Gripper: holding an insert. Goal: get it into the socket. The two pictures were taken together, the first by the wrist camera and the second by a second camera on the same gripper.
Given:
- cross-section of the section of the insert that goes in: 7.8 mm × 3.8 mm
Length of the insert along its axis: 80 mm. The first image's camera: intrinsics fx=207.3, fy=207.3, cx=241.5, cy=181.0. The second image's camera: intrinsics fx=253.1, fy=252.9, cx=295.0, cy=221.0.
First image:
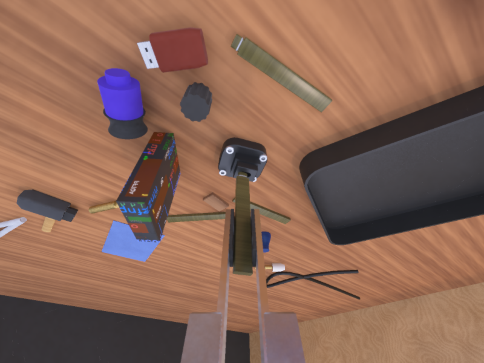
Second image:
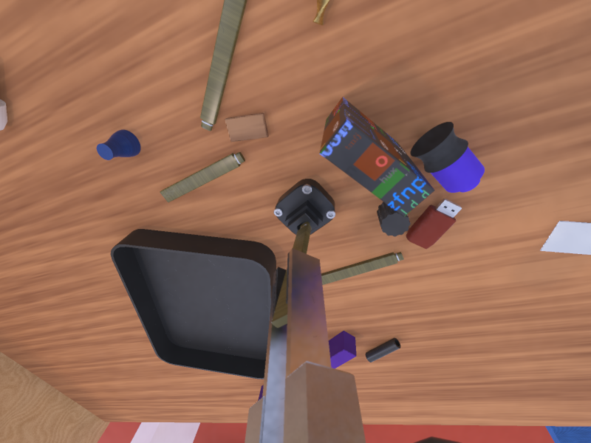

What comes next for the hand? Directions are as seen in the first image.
Move the insert 2 mm right and 1 mm farther from the camera. Then slide it straight in.
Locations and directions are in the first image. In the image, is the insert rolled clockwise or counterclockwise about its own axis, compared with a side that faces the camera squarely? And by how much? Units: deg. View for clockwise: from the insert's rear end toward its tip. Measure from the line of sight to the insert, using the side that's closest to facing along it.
Can't tell exactly from this view: somewhere between 40° clockwise and 5° clockwise. I'd look again from closer, or from another side.
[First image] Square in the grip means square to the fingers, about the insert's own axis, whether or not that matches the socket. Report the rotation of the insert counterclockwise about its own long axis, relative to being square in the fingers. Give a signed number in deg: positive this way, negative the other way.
-18
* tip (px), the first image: x=242, y=173
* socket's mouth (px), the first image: x=245, y=174
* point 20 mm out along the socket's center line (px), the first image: x=245, y=192
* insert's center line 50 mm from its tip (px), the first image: x=242, y=226
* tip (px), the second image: x=305, y=225
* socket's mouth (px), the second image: x=302, y=226
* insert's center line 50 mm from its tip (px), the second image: x=293, y=274
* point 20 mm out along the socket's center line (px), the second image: x=298, y=243
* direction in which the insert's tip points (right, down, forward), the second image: [0.16, -0.51, 0.85]
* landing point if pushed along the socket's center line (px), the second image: x=305, y=225
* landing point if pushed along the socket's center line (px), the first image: x=242, y=173
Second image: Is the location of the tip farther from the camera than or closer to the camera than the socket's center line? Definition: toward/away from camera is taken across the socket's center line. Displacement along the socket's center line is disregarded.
closer
